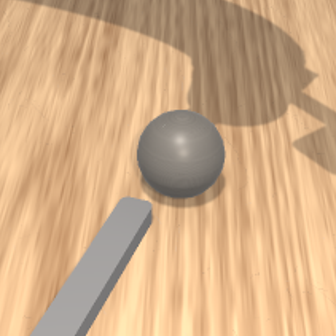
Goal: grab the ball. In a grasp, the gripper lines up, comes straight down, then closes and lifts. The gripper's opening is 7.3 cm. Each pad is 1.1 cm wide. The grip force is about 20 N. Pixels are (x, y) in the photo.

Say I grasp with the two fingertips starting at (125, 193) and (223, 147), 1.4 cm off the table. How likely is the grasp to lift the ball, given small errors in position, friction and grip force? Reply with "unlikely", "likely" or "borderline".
likely
